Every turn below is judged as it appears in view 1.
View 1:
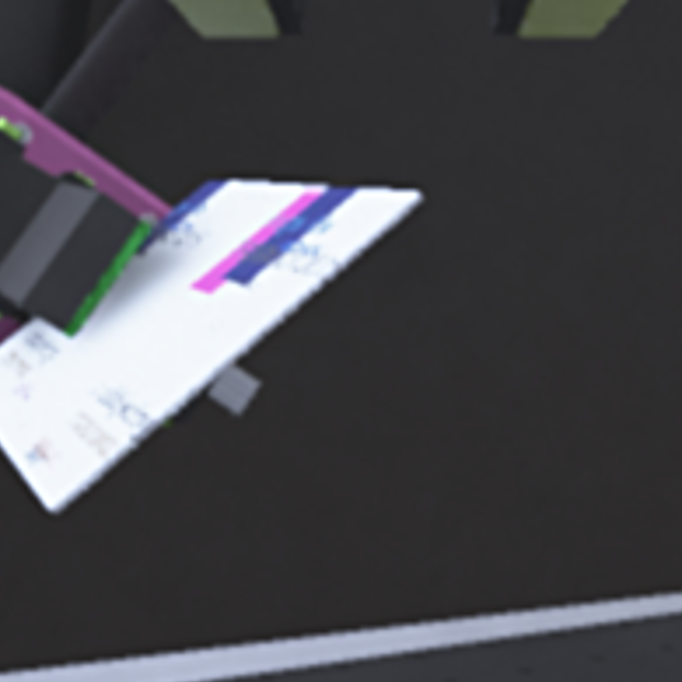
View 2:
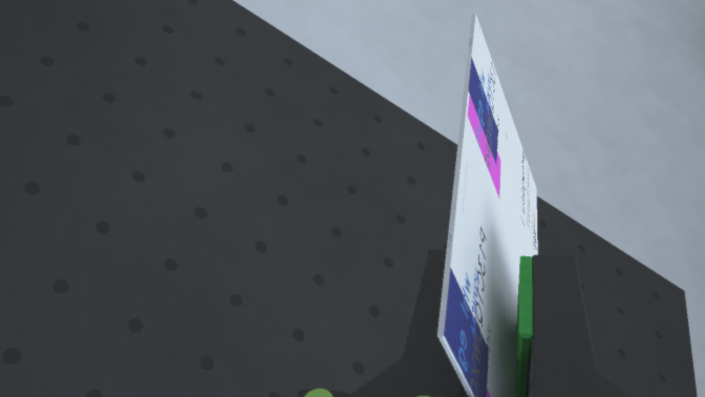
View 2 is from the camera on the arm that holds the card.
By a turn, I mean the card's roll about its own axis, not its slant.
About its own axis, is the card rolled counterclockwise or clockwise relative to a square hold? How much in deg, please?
clockwise, 17.0 degrees
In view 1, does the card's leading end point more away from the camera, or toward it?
toward
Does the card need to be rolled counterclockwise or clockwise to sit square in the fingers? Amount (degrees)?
counterclockwise, 17.0 degrees
